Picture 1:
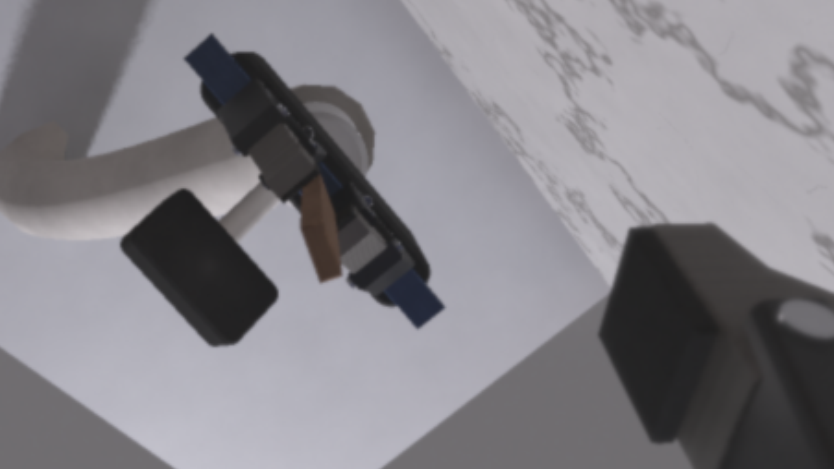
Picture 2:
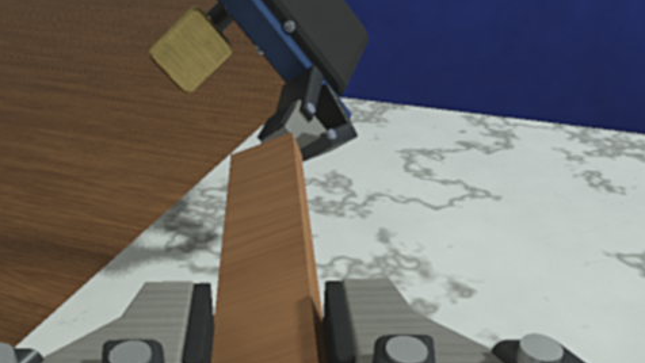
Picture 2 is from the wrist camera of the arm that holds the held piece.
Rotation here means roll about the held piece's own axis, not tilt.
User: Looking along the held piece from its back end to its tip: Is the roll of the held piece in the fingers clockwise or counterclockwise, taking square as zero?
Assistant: Counterclockwise
